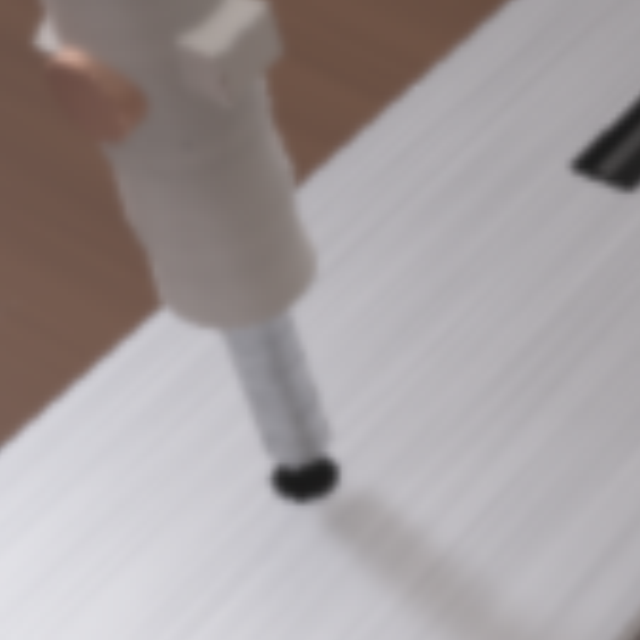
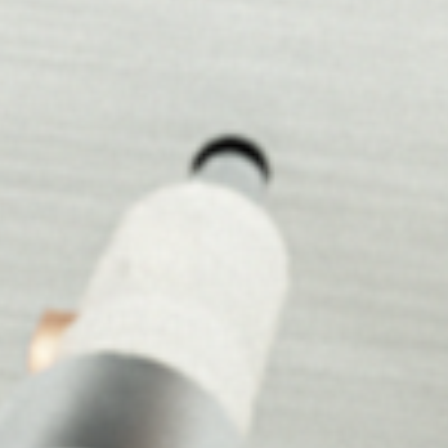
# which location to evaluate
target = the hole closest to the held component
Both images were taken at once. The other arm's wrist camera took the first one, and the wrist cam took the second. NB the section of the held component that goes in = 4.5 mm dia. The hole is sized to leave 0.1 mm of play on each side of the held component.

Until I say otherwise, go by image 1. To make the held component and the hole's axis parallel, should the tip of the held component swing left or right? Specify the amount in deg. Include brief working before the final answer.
Tip at (298, 441)
30 mm back along its center line: (161, 54)
If it were straight, that would be at (200, 26)
The difference has a component of 44.8 px left
At about 19.55 px/mm, that's 44.8 / 19.55 = 2.3 mm
Its rear end leans asin(2.3 / 30) = 4° that way, so its tip points right
=> Left, 4 degrees
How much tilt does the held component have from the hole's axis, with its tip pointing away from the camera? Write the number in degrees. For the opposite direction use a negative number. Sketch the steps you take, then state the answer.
Tip at (298, 441)
30 mm back along its center line: (161, 54)
If it were straight, that would be at (200, 26)
The difference has a component of 19.0 px closer to the camera
At about 11.18 px/mm, that's 19.0 / 11.18 = 1.7 mm
Its rear end leans asin(1.7 / 30) = 3° that way, so its tip points farther from the camera
=> 3
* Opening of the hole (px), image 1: (305, 477)
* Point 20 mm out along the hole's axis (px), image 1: (248, 233)
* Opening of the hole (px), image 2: (230, 173)
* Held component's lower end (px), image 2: (229, 191)
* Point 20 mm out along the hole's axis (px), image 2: (223, 287)
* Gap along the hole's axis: 3.3 mm
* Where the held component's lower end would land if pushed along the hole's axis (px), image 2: (230, 174)
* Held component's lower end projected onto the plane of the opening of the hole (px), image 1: (306, 477)
